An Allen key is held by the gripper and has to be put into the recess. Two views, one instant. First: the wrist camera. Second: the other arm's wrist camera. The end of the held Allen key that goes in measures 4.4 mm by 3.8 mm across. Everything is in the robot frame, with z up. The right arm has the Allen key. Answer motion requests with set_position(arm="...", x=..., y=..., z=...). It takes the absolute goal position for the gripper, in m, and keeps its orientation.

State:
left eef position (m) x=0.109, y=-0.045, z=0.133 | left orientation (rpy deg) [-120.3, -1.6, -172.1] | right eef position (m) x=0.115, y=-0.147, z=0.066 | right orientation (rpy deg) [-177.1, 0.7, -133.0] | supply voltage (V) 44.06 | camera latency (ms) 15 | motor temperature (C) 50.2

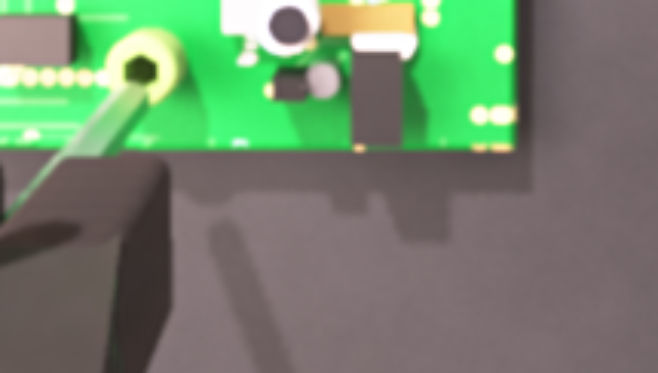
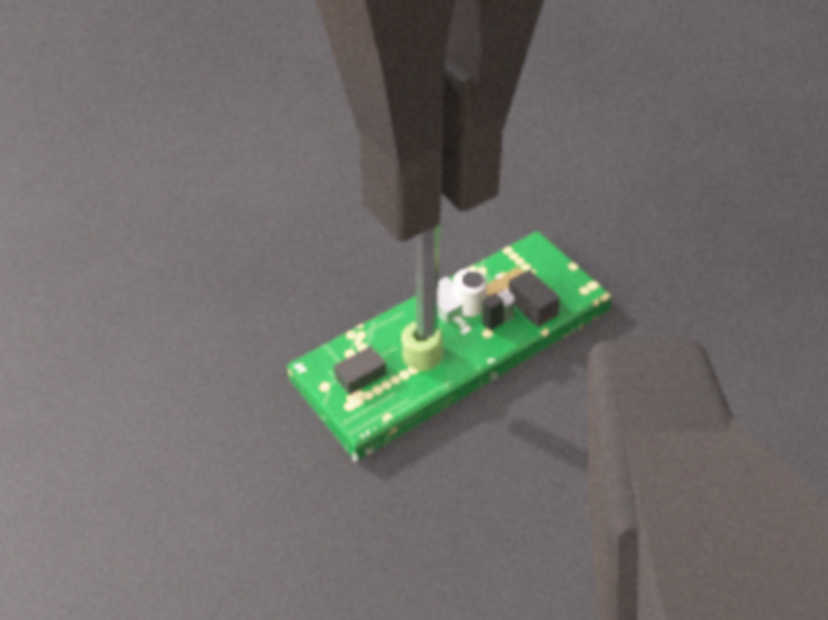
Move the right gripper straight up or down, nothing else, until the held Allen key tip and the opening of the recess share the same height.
set_position(arm="right", x=0.115, y=-0.147, z=0.063)
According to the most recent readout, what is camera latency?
15 ms
